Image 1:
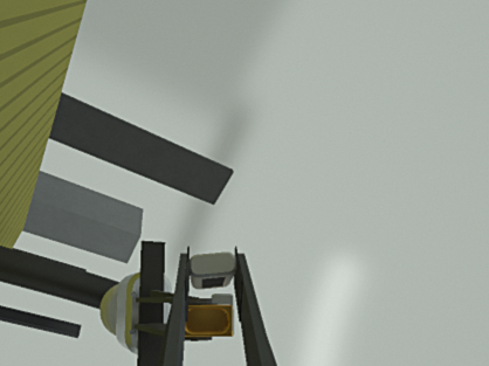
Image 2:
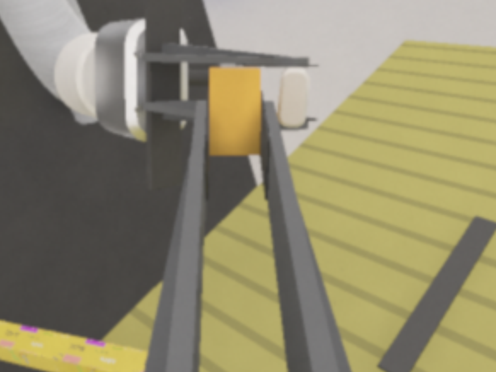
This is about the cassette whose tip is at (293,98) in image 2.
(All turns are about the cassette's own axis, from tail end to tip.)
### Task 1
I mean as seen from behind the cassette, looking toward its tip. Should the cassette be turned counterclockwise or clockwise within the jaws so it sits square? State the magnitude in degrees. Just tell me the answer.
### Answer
Clockwise, 6°
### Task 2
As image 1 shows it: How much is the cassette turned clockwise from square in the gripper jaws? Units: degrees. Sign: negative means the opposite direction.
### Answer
-6
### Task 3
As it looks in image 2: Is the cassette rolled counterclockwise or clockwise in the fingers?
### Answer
Clockwise
